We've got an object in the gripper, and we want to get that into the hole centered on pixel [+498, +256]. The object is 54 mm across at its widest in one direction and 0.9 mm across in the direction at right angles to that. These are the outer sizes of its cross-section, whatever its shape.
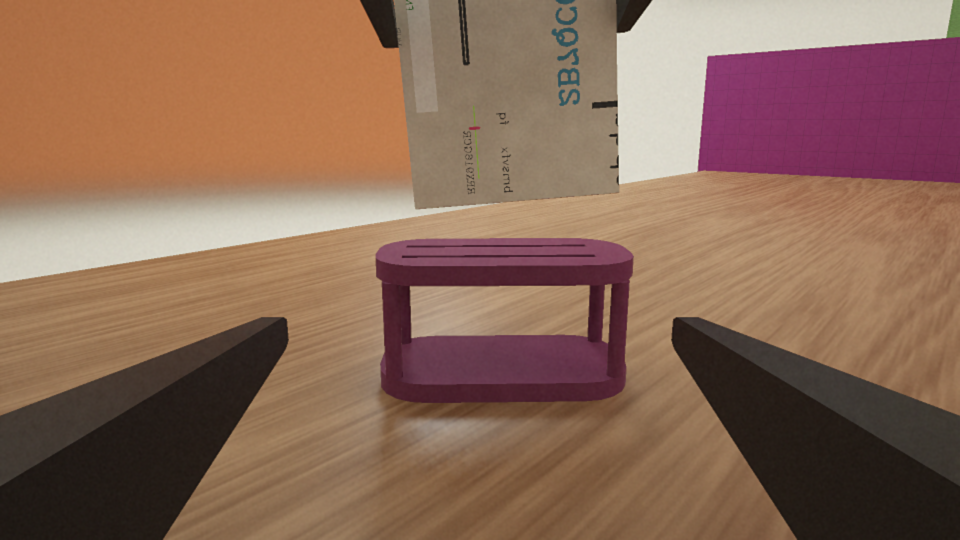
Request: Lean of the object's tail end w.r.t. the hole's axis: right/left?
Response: left

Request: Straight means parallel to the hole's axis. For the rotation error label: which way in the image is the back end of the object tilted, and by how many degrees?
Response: Left, 4°

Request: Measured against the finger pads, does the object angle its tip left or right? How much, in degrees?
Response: 0°

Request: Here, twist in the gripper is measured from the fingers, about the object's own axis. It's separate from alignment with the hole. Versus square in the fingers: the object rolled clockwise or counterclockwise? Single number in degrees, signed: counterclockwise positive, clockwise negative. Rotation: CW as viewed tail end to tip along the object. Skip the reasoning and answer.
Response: -1

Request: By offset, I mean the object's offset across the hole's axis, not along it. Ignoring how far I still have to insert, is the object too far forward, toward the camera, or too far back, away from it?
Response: It's too far forward.

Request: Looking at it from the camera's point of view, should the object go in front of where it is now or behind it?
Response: behind

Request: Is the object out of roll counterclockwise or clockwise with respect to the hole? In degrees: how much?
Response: 2° counterclockwise

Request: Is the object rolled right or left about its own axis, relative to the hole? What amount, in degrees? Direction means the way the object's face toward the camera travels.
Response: 2° right

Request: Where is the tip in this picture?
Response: (517, 201)

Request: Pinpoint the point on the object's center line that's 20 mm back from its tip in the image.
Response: (513, 123)

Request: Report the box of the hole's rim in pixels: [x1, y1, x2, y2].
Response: [400, 254, 596, 257]

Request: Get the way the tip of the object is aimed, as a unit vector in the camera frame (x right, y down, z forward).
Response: [0.07, 0.97, 0.24]

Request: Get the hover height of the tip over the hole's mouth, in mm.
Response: 17.3

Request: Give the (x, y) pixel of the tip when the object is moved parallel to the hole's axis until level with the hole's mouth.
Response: (516, 265)

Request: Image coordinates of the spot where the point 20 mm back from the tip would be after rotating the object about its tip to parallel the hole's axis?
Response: (518, 122)

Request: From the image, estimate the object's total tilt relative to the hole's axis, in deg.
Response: 4
